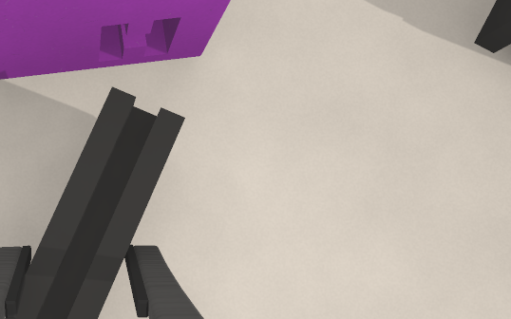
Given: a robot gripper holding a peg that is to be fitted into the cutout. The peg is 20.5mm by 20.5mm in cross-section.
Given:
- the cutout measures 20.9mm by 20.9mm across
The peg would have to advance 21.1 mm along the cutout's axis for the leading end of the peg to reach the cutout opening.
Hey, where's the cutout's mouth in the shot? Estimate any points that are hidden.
(136, 41)
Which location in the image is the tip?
(143, 115)
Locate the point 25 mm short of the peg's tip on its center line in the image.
(107, 196)
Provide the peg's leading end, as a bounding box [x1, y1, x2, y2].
[107, 89, 185, 138]
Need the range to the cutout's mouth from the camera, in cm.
14.6 cm
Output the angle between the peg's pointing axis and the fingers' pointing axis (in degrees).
67.1
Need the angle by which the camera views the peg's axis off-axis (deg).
69.6
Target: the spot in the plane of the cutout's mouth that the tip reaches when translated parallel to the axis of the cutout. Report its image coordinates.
(133, 44)
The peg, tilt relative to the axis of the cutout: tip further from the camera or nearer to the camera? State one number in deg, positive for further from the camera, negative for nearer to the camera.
6.2
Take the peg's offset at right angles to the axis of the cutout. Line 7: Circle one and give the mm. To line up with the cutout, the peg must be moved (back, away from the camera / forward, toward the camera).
Forward, toward the camera, 1.6 mm
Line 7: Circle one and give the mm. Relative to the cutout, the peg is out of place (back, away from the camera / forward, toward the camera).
Back, away from the camera, 1.6 mm
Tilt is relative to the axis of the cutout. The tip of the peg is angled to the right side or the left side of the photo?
It is angled to the right side.
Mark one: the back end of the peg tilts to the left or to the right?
left
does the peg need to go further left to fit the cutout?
no
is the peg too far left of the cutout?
yes
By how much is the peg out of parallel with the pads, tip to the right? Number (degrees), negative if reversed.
24.8
